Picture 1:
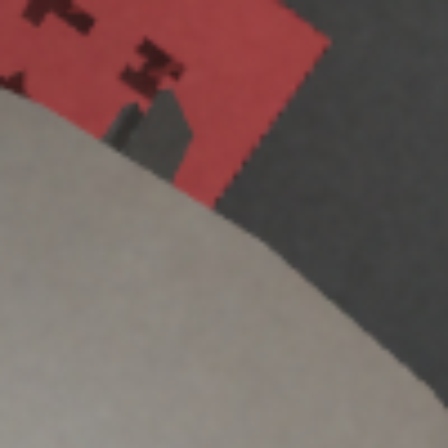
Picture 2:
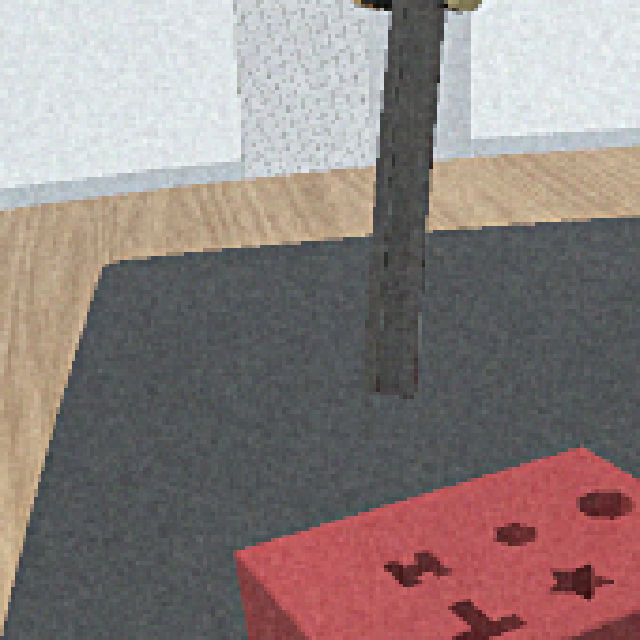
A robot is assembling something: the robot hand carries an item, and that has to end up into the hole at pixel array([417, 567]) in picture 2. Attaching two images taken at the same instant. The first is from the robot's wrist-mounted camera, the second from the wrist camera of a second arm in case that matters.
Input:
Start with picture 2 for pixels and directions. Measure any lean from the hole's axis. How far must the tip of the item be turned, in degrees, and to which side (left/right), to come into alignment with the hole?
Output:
6 degrees, right

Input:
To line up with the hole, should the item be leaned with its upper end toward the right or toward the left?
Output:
Its upper end should be leaned toward the left.

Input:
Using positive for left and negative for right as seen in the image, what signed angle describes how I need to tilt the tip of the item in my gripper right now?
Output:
-6°

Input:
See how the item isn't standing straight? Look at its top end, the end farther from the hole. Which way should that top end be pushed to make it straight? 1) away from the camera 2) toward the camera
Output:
2

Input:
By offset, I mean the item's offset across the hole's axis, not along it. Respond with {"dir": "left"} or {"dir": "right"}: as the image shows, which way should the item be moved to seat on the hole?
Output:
{"dir": "right"}

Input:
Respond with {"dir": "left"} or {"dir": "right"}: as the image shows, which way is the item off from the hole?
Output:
{"dir": "left"}

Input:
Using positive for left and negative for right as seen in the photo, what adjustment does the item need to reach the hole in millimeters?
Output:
-2.2 mm

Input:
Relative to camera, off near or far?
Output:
Far

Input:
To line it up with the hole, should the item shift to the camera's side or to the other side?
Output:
the camera's side
